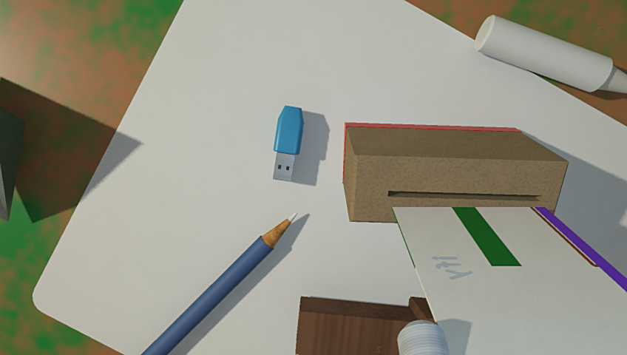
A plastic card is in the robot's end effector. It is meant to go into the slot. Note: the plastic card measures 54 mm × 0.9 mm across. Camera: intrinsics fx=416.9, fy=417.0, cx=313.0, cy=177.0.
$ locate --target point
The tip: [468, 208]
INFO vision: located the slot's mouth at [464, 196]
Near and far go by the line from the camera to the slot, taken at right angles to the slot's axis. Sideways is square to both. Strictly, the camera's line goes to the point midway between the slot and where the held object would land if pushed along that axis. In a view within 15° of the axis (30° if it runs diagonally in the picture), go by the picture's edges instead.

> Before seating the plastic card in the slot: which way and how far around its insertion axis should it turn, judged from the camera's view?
clockwise 2°
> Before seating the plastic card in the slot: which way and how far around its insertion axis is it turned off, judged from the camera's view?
counterclockwise 2°
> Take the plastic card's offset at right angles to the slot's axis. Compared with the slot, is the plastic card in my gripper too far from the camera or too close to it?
It's too far from the camera.
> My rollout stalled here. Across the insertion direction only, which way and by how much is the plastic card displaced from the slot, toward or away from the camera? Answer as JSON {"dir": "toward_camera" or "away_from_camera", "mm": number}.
{"dir": "away_from_camera", "mm": 2}
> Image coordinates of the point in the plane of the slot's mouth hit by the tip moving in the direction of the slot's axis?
[464, 202]
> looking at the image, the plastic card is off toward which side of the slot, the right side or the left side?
the left side
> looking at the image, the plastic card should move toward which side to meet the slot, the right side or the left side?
the right side
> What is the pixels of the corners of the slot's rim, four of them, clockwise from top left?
[388, 190], [541, 195], [540, 201], [387, 196]
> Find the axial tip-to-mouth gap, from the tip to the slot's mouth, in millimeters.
4 mm
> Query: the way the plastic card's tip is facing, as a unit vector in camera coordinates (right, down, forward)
[0.00, -0.38, 0.92]
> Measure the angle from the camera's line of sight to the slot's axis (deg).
32°
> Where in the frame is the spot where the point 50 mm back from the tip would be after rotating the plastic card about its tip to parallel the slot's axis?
[538, 300]
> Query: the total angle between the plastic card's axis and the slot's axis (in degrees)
0°
